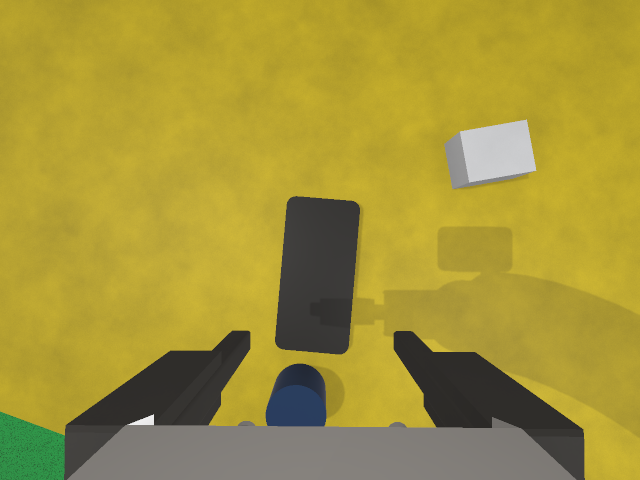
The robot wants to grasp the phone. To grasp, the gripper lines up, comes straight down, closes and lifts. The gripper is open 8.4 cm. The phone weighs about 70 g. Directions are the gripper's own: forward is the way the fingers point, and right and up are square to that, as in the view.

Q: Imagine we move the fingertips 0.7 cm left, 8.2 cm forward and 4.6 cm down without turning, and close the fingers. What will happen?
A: A finger catches its edge, and pushes it aside.

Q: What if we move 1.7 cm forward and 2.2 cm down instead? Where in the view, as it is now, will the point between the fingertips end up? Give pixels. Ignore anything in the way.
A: (321, 362)

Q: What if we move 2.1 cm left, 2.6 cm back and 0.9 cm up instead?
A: (277, 346)

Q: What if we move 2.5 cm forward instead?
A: (321, 325)

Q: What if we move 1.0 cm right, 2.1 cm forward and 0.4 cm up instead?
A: (337, 321)

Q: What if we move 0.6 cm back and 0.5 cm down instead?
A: (321, 354)

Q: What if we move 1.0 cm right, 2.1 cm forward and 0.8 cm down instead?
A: (335, 338)

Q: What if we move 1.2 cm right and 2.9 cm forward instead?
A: (338, 323)

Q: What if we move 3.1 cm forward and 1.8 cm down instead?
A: (321, 346)
